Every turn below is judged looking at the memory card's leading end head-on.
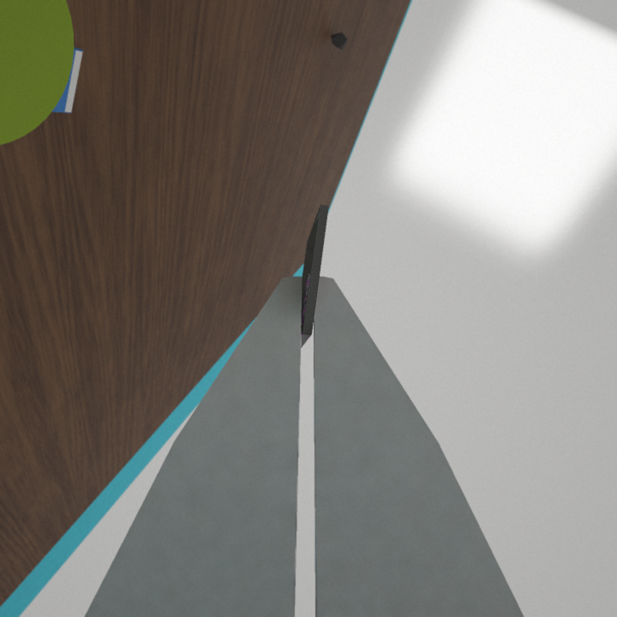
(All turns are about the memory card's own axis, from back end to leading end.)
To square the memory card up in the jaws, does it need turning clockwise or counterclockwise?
clockwise
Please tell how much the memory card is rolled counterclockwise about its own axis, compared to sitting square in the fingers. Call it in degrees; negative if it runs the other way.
8
